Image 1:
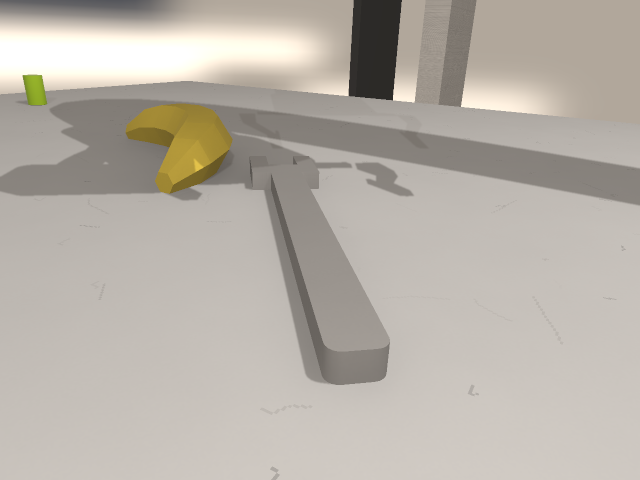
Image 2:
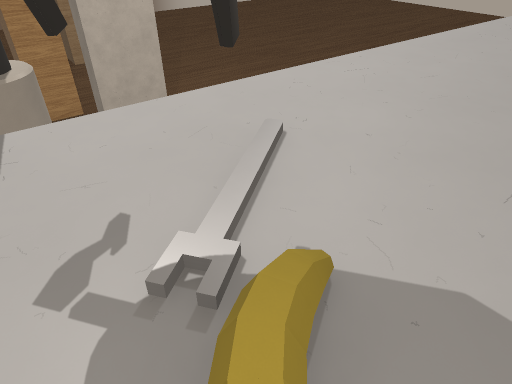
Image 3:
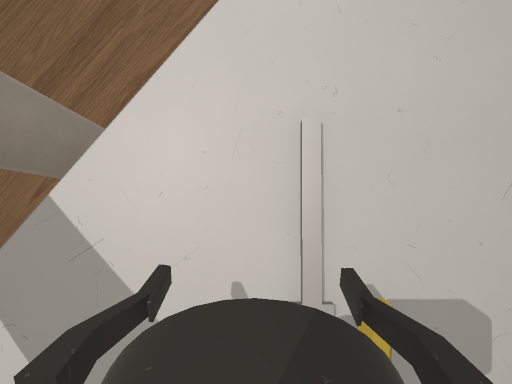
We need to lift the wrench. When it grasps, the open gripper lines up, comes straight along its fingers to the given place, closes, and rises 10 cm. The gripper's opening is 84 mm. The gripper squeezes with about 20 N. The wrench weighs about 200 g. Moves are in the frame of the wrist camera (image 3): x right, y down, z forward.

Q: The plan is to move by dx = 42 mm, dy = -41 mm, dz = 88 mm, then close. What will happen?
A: It's held firmly, and lifts cleanly.
